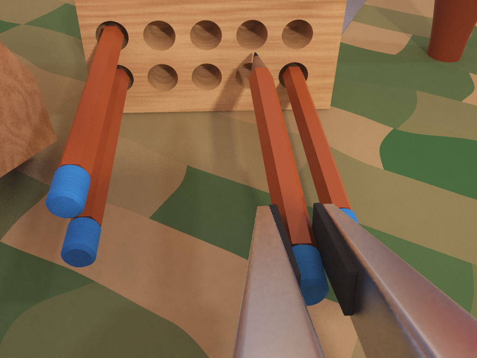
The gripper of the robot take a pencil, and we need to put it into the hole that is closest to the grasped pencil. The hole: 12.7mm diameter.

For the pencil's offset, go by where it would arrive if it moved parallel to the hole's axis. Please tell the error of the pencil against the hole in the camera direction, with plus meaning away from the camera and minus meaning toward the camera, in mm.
+6 mm
